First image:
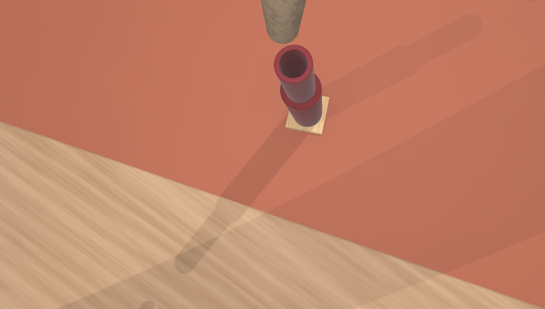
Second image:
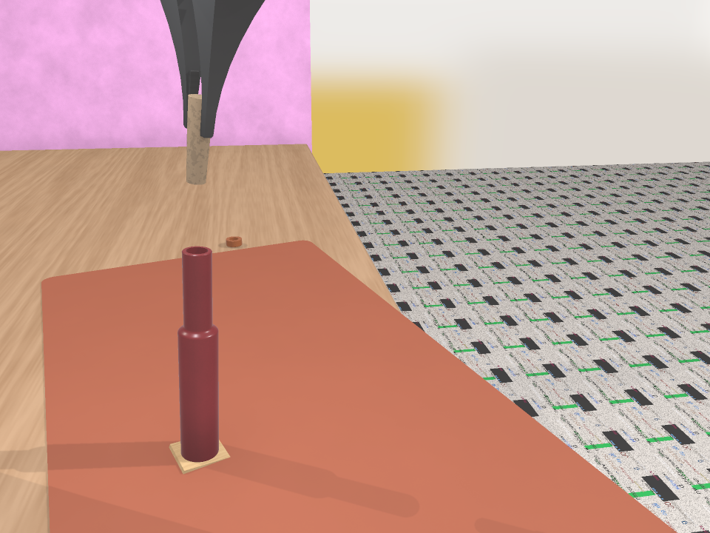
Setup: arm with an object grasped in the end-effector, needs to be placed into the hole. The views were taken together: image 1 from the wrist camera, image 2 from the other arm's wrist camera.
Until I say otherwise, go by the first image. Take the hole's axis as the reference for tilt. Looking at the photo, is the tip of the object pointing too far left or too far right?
It's pointing too far left.
